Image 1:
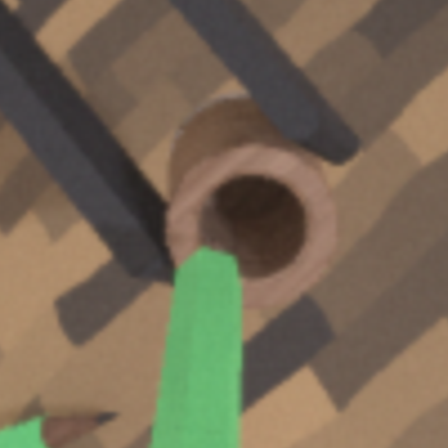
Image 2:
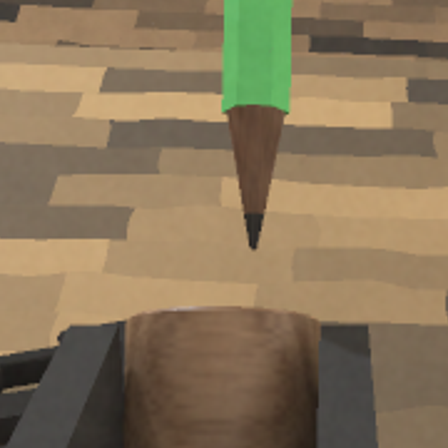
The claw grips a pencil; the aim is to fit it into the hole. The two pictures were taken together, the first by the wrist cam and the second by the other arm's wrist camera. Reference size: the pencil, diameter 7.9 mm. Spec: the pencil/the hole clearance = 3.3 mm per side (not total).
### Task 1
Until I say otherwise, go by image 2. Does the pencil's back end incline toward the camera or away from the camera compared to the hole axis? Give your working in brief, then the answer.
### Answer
Leading end at (253, 249)
20 mm back along its center line: (256, 78)
If it were straight, that would be at (255, 80)
The difference has a component of 2.9 px toward the camera
At about 2.92 px/mm, that's 2.9 / 2.92 = 1.0 mm
Its back end leans asin(1.0 / 20) = 3° that way, so its leading end points away from the camera
So: toward
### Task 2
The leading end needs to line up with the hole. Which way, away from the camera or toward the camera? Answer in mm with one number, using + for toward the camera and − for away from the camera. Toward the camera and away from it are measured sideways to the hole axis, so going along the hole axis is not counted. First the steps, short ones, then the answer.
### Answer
Image 2: leading end at (253, 249), hole at (224, 319)
Image 1: leading end at (212, 242), hole at (253, 229)
Let g be the gap along the axis, d the offset away from image 2's camera, and s the offset to the right in image 2
s ≈ 3.3 mm
In image 2 it looks 8.1 mm out along the axis: 0.99 g - 0.13 d = 8.1
In image 1 it looks 0.8 mm out along the axis: 0.29 g + 0.75 d + 0.59 s = 0.8
Solving: g = 7.6 mm, d = -4.5 mm
So: -4.5
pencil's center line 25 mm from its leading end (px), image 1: (207, 302)
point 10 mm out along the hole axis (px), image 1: (256, 252)
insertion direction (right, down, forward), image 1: [0.00, -0.49, 0.87]
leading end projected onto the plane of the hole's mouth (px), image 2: (252, 314)
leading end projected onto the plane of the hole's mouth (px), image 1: (211, 225)
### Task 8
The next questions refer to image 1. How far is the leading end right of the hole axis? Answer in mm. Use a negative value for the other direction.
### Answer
-5.4
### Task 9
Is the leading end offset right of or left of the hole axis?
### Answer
left
